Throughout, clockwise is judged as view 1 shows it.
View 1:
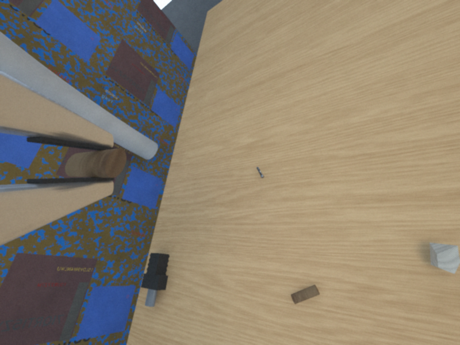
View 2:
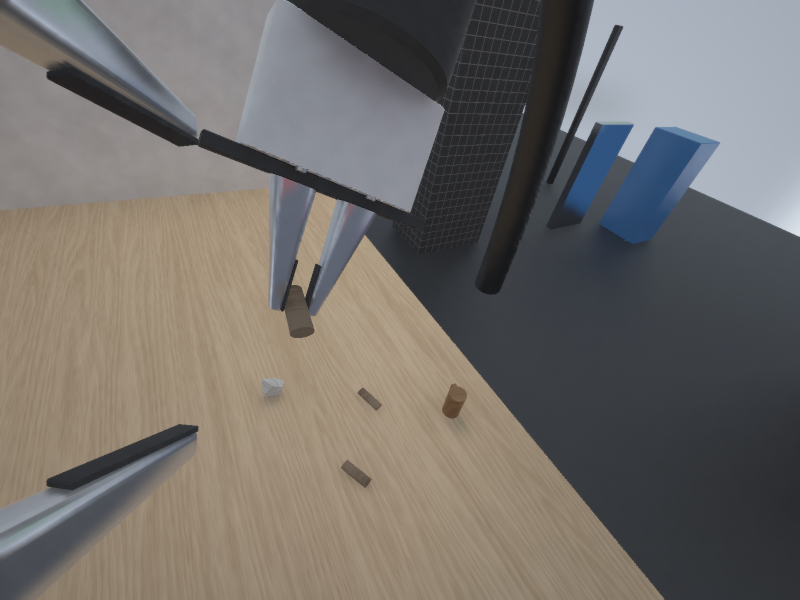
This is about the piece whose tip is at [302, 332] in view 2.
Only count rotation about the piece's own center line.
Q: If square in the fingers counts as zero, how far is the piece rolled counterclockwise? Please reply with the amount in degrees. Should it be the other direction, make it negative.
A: -23
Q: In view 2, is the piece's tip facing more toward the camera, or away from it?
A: toward
